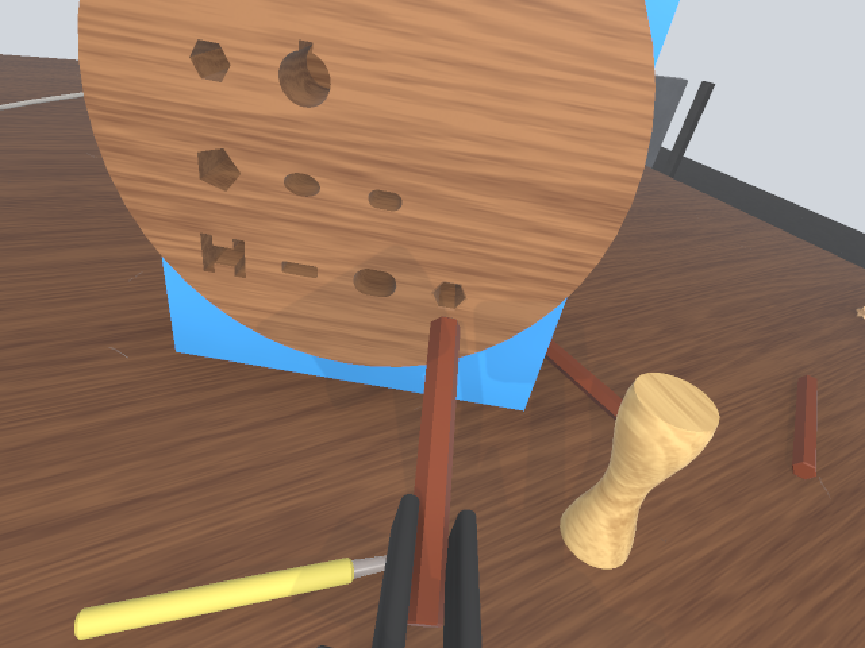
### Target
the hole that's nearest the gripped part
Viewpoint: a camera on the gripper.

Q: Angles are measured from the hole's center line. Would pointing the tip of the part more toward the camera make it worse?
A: Yes
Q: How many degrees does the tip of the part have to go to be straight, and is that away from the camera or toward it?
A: 22°, away from the camera
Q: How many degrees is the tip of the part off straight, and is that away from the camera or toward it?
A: 22°, toward the camera
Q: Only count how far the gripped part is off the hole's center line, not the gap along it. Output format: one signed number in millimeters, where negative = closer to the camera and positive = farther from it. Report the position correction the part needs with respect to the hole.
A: -4.3
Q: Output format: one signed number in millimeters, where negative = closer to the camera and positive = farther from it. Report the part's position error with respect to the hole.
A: 4.3
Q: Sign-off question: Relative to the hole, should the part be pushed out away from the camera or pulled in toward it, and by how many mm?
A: In toward the camera, 4.3 mm
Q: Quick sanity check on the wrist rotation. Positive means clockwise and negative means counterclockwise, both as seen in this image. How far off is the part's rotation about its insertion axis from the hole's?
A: 6°
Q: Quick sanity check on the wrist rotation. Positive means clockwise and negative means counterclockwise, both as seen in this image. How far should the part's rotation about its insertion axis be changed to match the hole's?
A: -6°
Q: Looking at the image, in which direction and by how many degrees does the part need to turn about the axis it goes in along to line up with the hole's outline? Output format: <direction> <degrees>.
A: counterclockwise 6
